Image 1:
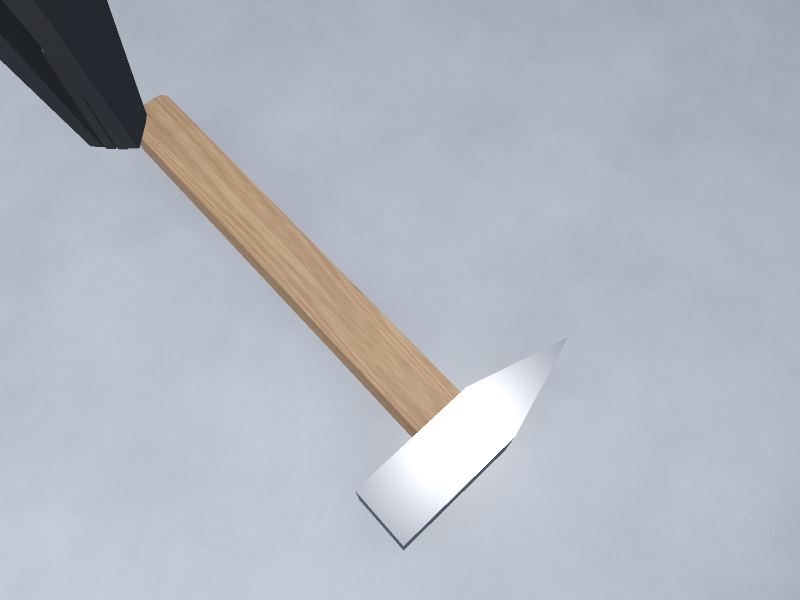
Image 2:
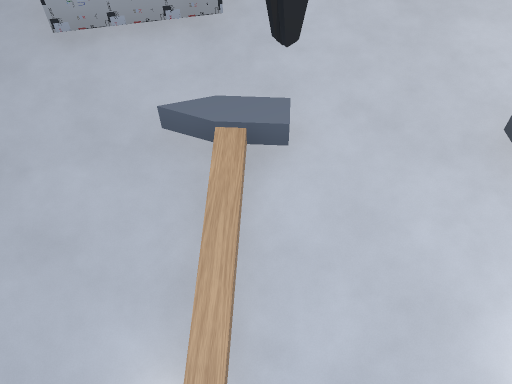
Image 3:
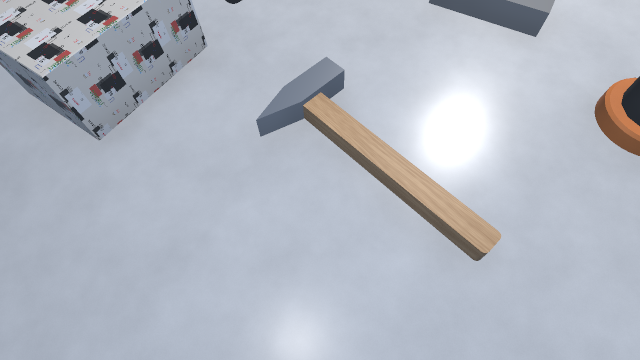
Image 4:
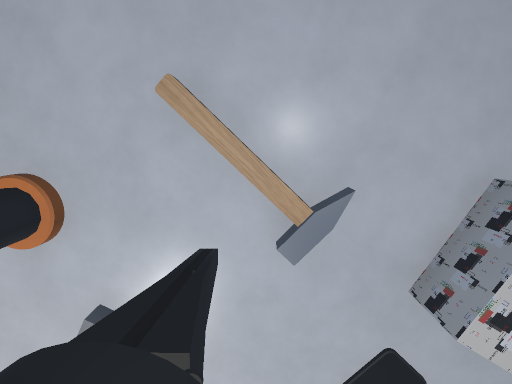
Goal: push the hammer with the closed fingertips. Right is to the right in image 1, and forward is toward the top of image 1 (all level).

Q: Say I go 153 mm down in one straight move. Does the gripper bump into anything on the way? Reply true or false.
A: false
